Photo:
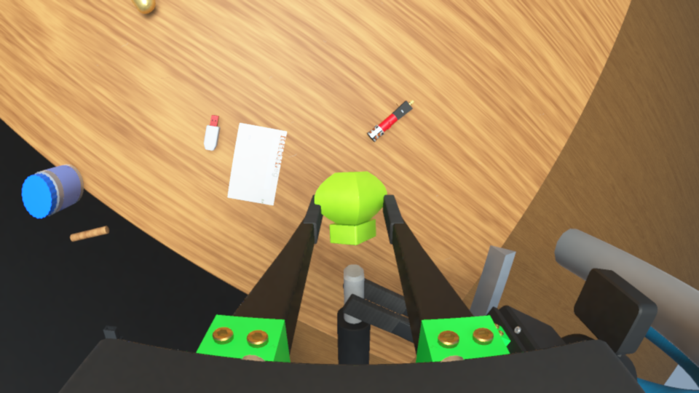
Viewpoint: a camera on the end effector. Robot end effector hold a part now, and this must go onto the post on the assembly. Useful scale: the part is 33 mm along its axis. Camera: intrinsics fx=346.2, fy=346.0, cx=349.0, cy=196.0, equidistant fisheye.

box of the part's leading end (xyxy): [329, 234, 376, 245]
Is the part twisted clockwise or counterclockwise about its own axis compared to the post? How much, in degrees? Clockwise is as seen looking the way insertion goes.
clockwise, 29.6°
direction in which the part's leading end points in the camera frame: [0.04, 1.00, 0.09]
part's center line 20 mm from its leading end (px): (352, 199)
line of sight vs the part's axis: 77.9°
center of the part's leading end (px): (353, 239)
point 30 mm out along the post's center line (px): (353, 214)
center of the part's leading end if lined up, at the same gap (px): (353, 241)
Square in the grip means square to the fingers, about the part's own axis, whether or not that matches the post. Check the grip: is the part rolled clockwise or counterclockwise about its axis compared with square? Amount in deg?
clockwise, 28.3°
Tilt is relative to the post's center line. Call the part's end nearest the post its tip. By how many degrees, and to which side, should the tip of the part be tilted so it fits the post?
2.0° to the left
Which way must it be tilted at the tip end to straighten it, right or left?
left
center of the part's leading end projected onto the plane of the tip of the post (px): (353, 267)
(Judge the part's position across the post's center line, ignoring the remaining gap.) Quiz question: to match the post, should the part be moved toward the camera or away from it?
Toward it
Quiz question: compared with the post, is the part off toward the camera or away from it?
Away from it
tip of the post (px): (353, 270)
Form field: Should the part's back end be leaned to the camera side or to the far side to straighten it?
The back end should be leaned 10.1° to the camera side.
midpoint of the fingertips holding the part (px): (353, 203)
